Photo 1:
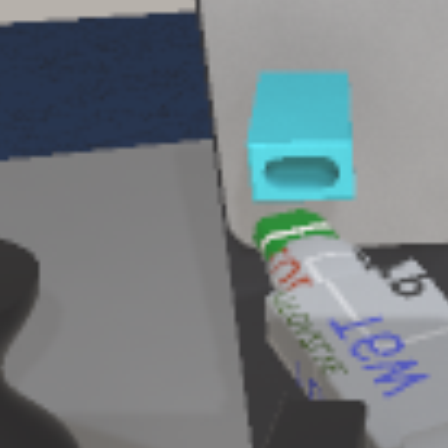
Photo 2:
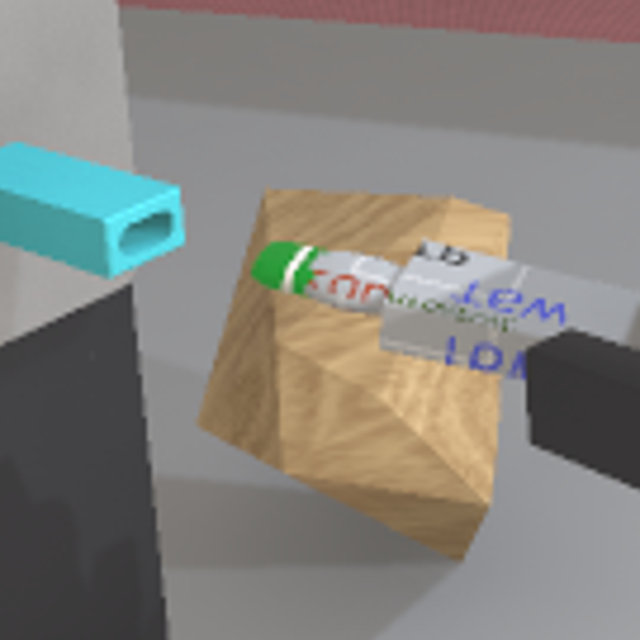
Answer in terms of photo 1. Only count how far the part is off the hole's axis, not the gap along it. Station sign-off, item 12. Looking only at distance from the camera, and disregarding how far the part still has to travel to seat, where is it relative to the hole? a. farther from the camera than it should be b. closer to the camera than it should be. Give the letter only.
b
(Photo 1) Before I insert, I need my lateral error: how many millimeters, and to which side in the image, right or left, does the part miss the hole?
1.9 mm, left
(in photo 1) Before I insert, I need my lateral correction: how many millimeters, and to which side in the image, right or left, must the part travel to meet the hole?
1.9 mm, right
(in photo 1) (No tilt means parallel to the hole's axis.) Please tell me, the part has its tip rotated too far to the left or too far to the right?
Too far to the left.
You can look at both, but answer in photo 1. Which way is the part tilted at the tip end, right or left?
Left
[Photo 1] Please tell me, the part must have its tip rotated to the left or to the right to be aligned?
To the right.
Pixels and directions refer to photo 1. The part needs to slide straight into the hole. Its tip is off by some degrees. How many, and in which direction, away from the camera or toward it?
6.0 degrees, toward the camera.
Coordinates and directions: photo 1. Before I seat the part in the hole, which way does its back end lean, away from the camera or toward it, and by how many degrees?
Away from the camera, by 6.0 degrees.
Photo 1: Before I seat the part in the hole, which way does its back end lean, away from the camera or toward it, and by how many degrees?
Away from the camera, by 6.0 degrees.
